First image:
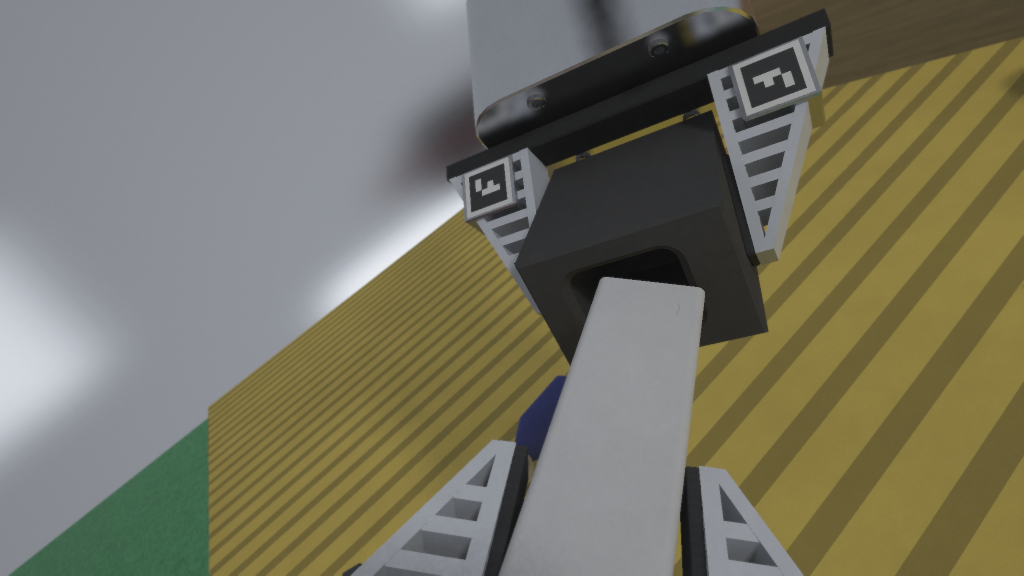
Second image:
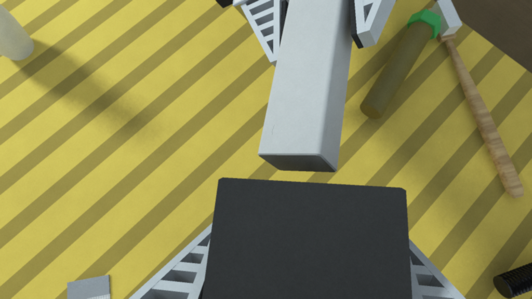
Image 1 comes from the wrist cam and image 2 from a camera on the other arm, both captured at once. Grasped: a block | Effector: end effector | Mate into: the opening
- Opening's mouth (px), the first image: (632, 301)
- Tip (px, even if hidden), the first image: (649, 312)
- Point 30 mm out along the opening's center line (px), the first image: (622, 395)
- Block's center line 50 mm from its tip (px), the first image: (602, 522)
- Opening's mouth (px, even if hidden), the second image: (312, 195)
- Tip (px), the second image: (297, 163)
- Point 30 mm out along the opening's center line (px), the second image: (316, 106)
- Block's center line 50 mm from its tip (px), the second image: (318, 32)
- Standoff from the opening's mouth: 9 mm
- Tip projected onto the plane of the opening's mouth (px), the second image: (295, 192)
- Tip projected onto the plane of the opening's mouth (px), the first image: (651, 287)
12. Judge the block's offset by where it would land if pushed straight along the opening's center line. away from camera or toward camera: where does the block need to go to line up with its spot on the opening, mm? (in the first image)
away from camera, 4 mm
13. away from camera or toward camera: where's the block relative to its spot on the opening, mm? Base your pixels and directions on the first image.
toward camera, 4 mm
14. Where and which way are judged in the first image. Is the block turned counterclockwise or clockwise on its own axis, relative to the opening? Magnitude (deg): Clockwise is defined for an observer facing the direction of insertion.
Clockwise, 23 degrees
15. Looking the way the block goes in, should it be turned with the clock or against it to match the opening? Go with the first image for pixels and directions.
Against it
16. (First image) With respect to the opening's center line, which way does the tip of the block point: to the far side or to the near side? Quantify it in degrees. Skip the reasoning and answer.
Near side, 3 degrees
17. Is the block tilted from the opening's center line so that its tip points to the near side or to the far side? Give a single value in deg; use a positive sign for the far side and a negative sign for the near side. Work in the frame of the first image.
-3
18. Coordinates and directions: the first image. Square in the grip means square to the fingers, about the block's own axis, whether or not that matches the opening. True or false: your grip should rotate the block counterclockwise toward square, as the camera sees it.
False
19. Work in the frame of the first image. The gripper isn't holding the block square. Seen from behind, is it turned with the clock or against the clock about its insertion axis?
It's turned against the clock.
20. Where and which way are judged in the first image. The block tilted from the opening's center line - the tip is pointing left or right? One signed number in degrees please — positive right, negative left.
5
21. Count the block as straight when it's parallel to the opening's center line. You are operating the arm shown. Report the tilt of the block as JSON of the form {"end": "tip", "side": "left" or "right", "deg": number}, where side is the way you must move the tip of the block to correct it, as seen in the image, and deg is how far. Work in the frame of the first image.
{"end": "tip", "side": "left", "deg": 5}
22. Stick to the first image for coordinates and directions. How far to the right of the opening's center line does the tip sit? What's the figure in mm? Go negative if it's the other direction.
4
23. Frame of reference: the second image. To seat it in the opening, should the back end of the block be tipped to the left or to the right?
left
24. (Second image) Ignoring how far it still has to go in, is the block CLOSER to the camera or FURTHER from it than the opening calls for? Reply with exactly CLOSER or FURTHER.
CLOSER
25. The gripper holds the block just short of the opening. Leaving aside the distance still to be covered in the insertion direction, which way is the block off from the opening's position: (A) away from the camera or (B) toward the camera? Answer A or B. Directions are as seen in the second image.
B
